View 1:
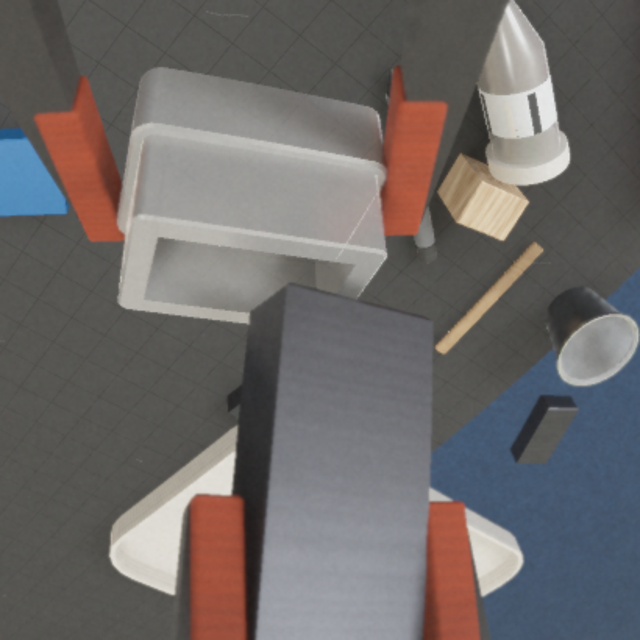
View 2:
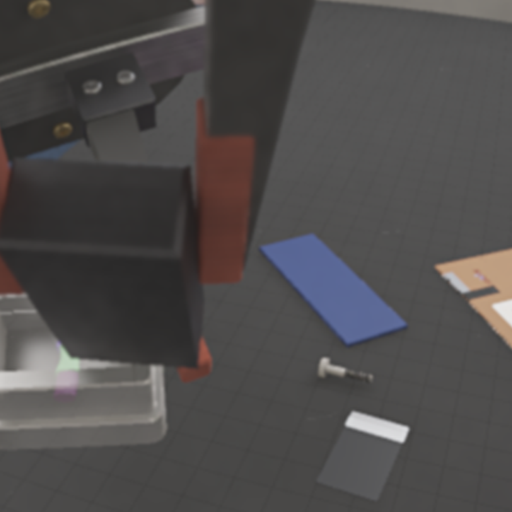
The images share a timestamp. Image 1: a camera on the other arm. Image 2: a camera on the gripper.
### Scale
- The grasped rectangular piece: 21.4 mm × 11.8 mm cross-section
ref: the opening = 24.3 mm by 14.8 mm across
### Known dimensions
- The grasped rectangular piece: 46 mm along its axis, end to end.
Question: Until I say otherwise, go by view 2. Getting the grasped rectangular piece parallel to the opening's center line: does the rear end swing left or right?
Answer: right
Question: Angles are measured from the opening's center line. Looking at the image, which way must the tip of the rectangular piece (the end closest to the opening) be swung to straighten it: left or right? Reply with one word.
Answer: left
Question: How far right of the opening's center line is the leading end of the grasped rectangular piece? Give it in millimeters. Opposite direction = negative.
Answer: 12.9
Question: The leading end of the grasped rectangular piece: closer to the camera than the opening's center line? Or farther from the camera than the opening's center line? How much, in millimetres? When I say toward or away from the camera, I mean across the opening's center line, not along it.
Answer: 4.2 mm closer
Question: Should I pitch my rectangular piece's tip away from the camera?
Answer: No.
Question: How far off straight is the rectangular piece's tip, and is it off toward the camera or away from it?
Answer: 10°, away from the camera
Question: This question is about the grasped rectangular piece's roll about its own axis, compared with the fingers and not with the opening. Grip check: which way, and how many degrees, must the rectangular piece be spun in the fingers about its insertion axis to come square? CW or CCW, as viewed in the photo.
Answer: CCW 9°
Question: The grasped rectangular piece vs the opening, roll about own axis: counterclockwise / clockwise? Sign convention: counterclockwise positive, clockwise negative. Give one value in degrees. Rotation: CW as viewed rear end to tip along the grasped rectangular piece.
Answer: -9
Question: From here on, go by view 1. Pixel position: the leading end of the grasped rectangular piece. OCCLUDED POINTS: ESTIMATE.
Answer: (341, 312)
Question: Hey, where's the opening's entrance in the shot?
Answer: (245, 283)
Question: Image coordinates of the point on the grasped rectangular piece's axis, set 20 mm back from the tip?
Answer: (332, 461)
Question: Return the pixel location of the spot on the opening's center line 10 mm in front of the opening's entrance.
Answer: (245, 354)
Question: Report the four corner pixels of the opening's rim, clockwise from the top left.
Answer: (157, 236), (355, 264), (318, 321), (143, 299)
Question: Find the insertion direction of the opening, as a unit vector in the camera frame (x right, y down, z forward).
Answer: [-0.04, -0.82, 0.57]
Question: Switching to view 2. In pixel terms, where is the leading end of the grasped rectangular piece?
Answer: (138, 331)
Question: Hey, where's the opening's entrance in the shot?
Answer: (59, 330)
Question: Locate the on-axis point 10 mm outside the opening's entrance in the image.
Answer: (50, 300)
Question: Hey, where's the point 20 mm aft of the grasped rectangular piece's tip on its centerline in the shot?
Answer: (121, 287)
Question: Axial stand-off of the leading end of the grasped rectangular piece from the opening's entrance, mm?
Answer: 1.4 mm
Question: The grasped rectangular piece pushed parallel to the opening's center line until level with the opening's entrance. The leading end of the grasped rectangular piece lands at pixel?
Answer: (138, 335)
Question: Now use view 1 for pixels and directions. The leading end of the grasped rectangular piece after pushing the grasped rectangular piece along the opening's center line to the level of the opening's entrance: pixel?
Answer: (340, 302)
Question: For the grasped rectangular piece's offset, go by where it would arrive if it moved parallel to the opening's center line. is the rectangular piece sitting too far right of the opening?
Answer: yes
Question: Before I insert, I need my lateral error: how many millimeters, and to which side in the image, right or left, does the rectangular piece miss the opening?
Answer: 12.3 mm, right
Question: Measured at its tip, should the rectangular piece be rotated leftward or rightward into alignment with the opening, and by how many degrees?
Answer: Leftward, 7°
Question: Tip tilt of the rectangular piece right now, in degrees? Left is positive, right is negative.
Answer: -7°
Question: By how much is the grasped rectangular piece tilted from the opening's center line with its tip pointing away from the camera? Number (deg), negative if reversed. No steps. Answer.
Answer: -9
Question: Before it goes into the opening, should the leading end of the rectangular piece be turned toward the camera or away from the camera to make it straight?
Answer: away
